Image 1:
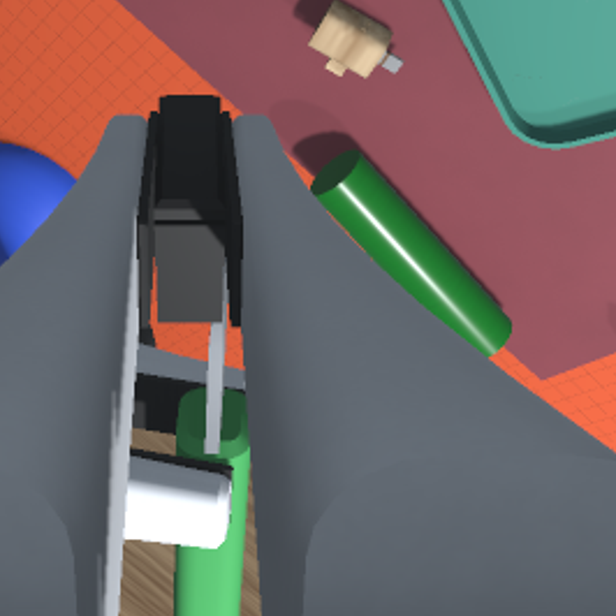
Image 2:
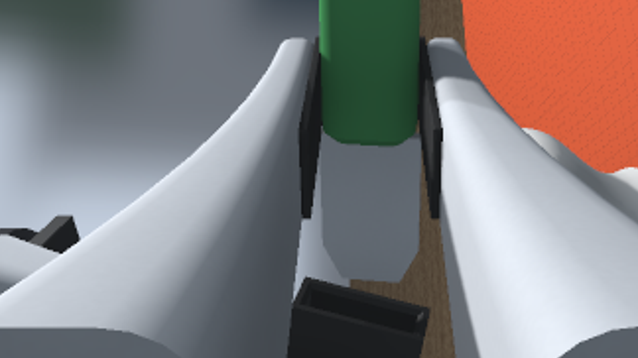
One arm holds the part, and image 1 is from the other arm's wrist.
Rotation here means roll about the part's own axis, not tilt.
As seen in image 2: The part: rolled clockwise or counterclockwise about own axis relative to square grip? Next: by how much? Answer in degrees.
Clockwise, 7°

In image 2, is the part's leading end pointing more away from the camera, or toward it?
Away
